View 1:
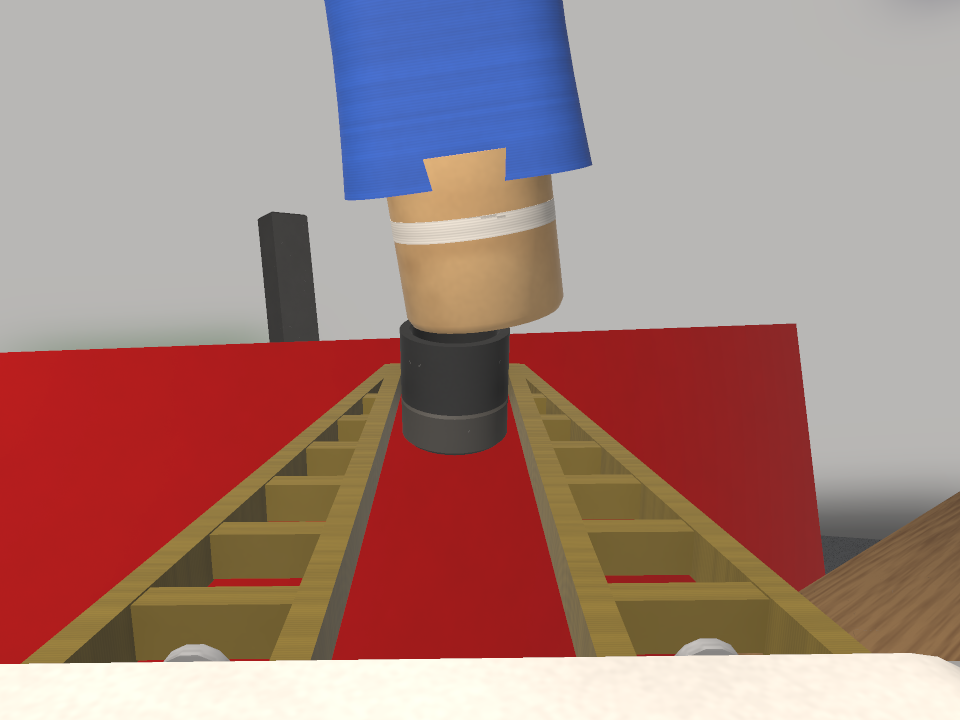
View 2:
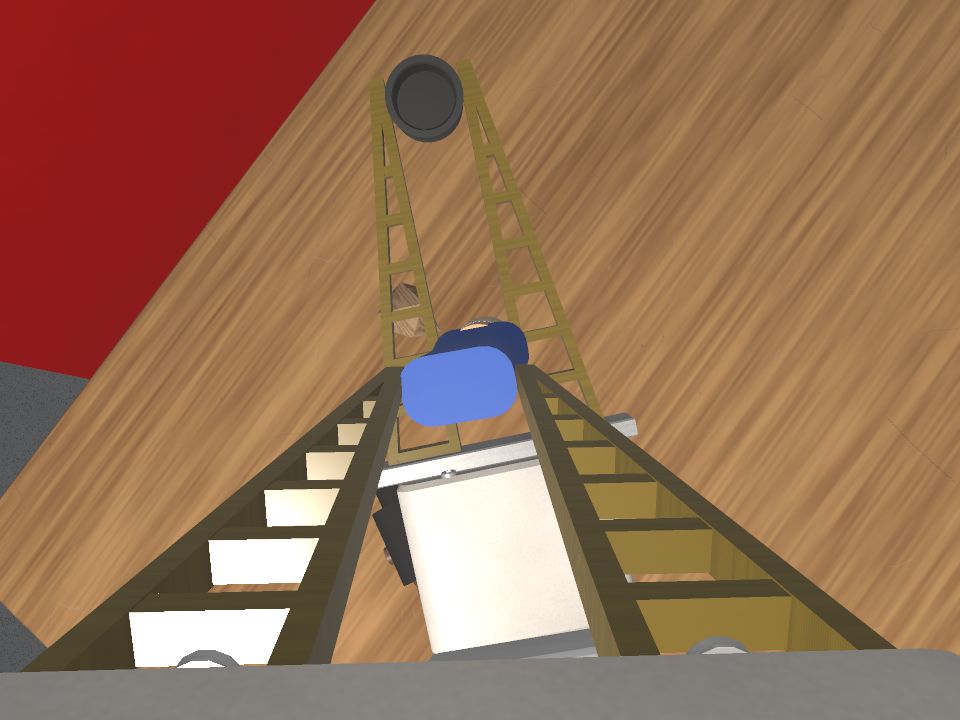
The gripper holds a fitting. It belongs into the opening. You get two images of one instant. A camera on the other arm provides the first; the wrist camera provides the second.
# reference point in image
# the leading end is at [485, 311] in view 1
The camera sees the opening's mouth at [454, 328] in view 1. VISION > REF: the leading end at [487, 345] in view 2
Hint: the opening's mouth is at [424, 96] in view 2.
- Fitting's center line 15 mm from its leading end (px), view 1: [467, 174]
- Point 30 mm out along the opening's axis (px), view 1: [455, 187]
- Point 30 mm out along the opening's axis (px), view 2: [419, 82]
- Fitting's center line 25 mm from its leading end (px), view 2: [475, 361]
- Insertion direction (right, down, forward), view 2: [-0.03, -0.23, 0.97]
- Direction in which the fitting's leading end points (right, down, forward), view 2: [0.13, -0.19, 0.97]
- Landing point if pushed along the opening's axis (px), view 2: [483, 329]
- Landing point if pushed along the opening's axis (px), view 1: [482, 518]
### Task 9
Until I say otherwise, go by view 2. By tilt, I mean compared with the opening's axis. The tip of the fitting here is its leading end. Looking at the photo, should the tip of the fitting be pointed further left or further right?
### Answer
It should be pointed further left.
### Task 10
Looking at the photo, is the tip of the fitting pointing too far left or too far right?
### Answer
It's pointing too far right.
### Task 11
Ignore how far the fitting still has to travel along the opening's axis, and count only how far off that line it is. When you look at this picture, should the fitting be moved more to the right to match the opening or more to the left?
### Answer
left
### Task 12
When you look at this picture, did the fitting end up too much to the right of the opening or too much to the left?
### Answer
right
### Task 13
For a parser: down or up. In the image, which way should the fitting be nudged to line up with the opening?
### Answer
up
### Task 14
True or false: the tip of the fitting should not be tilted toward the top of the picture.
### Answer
False
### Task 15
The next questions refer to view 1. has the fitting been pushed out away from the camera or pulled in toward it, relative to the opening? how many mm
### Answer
pulled in toward the camera, 74 mm
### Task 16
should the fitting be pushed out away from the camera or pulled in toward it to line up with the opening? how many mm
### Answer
pushed out away from the camera, 74 mm
